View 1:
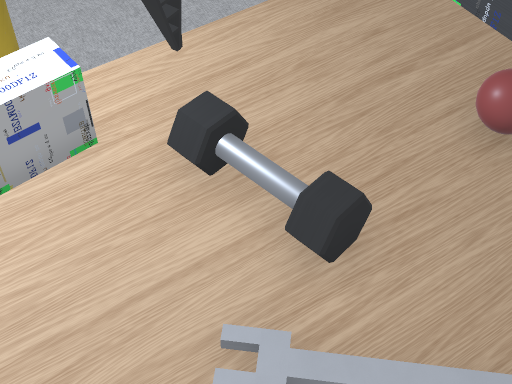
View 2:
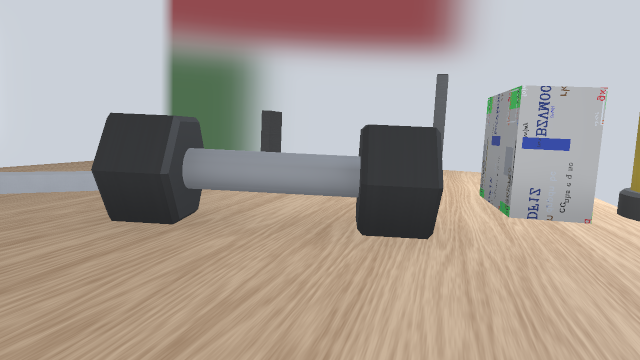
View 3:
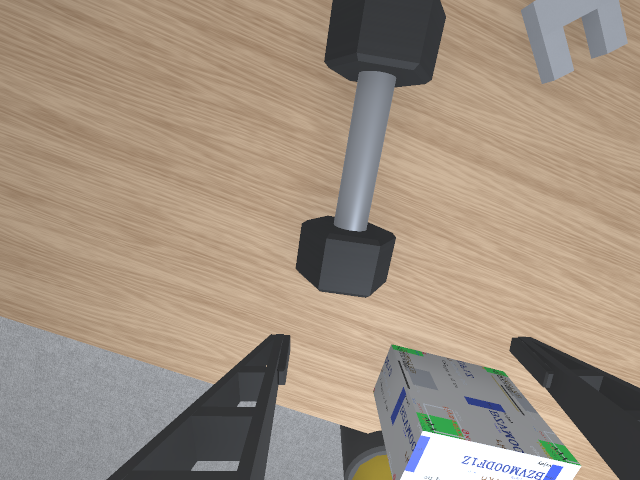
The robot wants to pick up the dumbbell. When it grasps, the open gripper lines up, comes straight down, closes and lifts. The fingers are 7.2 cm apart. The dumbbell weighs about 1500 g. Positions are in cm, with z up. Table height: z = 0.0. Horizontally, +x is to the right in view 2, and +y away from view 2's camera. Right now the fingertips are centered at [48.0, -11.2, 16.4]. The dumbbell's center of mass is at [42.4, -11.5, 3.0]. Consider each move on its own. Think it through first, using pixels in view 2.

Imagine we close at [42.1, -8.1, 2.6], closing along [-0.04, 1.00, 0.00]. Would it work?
Open fingertips: [277, 168] and [271, 180]
Their height above the table: 2.6 cm
Way in: a finger hits the dumbbell at [275, 154].
Answer: No.

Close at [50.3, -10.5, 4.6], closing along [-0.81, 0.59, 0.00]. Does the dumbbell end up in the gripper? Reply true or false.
Open fingertips: [356, 147] and [466, 155]
Their height above the table: 4.6 cm
Way in: clear.
The fingers overlap it by 1.5 cm from their tips.
They meet a corner or a slope.
That's too steep for friction to hold.
Answer: false
